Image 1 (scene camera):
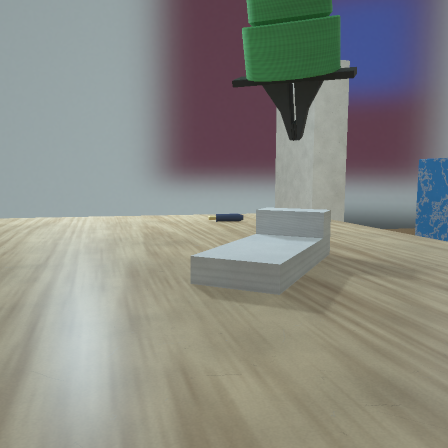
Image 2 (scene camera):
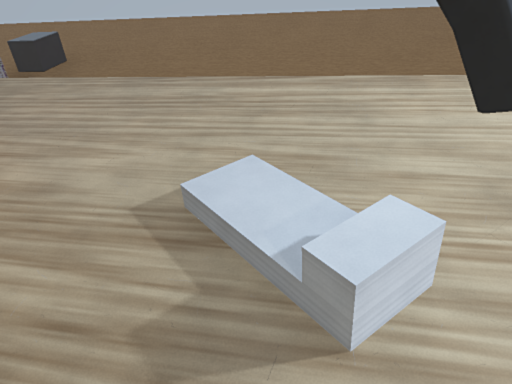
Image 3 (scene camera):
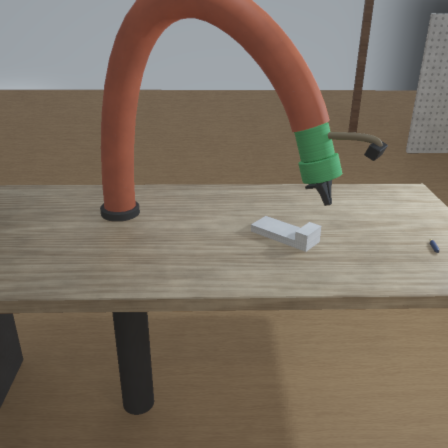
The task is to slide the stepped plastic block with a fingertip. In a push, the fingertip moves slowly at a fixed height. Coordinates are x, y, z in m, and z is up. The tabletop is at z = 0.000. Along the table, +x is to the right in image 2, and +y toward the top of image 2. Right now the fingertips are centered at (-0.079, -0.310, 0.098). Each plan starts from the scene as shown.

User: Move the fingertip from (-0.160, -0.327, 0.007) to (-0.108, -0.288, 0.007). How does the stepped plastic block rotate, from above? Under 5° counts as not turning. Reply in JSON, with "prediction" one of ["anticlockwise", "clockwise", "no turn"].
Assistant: {"prediction": "anticlockwise"}

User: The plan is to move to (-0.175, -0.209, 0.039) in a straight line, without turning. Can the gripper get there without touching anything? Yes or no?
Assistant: Yes

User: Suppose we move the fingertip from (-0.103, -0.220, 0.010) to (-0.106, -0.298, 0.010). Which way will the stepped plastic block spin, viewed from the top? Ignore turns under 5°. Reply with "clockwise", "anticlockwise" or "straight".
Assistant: clockwise
